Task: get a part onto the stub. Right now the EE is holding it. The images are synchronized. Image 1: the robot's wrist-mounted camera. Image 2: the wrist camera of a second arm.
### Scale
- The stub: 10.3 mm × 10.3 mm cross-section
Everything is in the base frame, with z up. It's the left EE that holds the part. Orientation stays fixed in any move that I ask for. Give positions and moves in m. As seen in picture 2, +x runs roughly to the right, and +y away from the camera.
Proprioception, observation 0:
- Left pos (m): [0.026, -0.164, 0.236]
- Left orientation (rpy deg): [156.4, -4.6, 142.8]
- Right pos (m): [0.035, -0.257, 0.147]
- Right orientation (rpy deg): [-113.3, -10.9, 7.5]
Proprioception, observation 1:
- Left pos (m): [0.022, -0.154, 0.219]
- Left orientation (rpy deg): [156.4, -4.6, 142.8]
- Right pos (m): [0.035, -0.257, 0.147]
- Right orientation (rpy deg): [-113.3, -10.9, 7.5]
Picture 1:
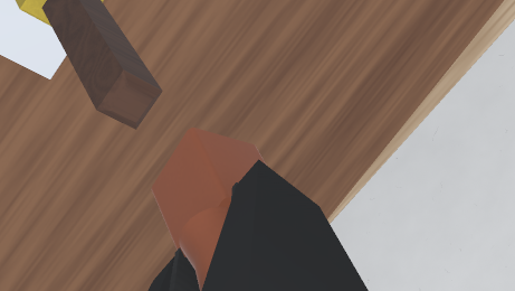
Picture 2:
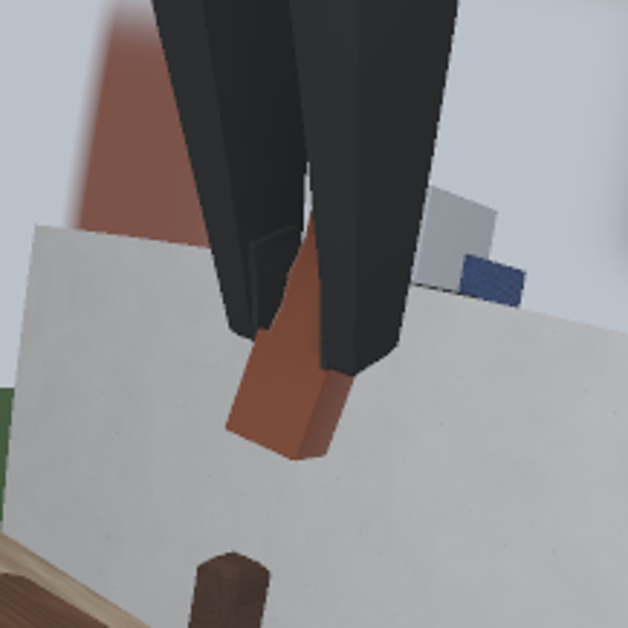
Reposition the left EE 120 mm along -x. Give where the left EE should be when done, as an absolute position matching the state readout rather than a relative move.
[-0.098, -0.154, 0.219]
